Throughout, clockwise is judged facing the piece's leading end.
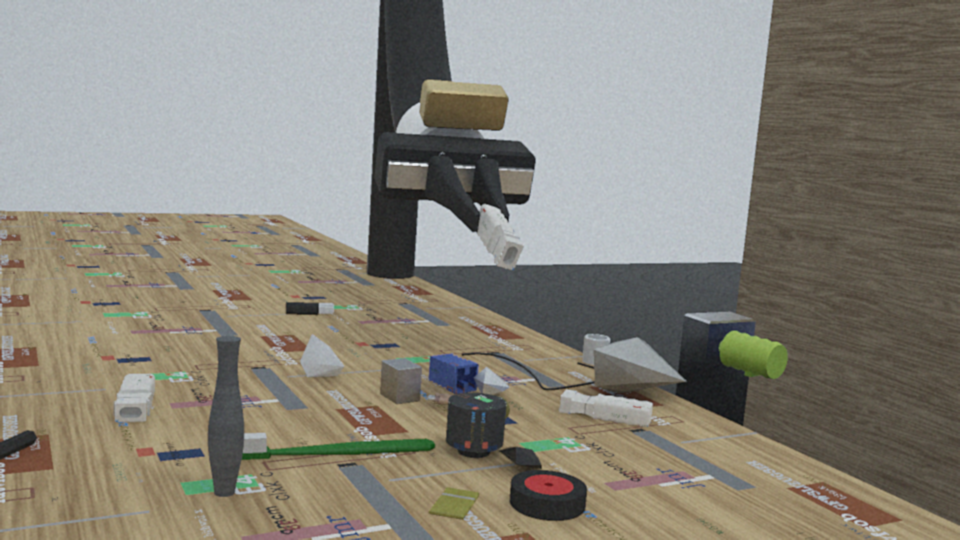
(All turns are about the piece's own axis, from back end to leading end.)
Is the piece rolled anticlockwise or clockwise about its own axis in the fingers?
clockwise
